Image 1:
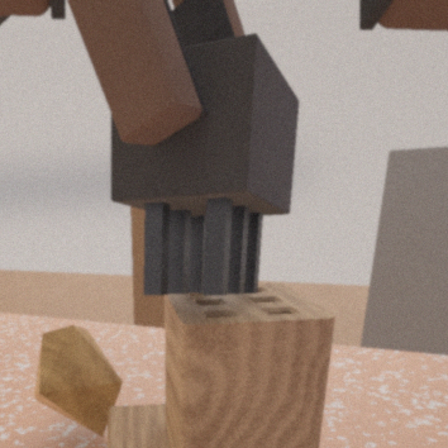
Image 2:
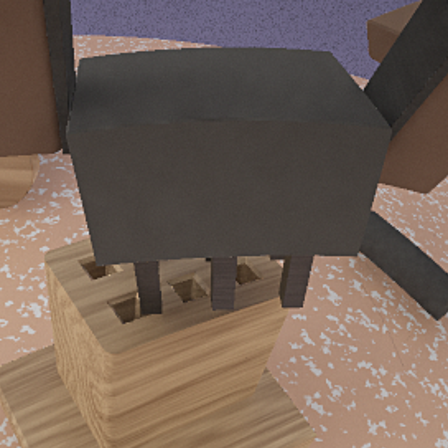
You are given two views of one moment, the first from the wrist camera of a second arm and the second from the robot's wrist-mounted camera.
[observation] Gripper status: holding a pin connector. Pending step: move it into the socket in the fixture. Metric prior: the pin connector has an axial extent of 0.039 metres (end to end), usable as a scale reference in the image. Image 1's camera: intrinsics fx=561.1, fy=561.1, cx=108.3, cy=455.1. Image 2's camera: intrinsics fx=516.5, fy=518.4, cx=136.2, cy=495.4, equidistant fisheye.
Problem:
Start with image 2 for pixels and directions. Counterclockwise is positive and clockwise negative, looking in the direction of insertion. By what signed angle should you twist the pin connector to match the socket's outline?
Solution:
+27°
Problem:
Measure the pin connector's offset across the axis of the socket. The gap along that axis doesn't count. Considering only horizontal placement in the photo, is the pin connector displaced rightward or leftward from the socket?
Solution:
It's displaced rightward.
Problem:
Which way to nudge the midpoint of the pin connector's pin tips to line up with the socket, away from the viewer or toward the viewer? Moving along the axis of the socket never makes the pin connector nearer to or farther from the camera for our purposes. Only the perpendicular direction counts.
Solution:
away
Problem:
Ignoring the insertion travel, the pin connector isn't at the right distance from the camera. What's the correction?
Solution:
Move it farther from the camera.
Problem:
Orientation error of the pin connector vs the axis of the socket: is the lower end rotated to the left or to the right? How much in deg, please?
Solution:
9° right
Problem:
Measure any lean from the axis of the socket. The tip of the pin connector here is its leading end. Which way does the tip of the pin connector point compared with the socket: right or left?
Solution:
Right
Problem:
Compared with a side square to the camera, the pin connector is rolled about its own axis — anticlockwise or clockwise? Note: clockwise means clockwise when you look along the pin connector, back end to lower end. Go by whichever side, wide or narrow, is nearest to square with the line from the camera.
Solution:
anticlockwise
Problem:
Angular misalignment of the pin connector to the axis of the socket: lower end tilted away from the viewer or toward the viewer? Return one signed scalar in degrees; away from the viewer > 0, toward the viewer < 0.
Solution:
4
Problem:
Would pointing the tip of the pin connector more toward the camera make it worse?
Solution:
No
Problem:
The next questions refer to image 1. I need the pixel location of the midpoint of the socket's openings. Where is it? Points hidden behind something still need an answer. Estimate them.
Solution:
[238, 300]
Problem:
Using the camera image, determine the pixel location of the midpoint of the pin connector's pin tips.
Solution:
[204, 294]
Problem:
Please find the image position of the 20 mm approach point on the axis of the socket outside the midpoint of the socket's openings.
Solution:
[243, 200]
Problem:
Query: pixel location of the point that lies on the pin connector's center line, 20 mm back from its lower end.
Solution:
[209, 189]
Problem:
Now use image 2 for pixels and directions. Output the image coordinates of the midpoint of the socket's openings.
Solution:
[172, 266]
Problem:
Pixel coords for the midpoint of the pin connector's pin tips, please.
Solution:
[217, 277]
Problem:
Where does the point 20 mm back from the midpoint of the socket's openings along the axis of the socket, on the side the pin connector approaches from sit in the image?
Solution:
[185, 177]
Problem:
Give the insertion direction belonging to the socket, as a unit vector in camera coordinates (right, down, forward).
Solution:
[-0.05, 0.39, 0.92]
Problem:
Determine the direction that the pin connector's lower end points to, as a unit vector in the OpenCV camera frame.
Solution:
[0.10, 0.36, 0.93]
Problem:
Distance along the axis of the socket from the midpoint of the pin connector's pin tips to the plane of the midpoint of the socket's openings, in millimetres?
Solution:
2.6 mm
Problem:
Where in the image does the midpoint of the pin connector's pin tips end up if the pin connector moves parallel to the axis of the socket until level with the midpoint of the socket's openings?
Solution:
[215, 287]
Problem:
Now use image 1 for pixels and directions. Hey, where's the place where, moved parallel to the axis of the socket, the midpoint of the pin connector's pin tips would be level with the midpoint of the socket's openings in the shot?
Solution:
[204, 306]
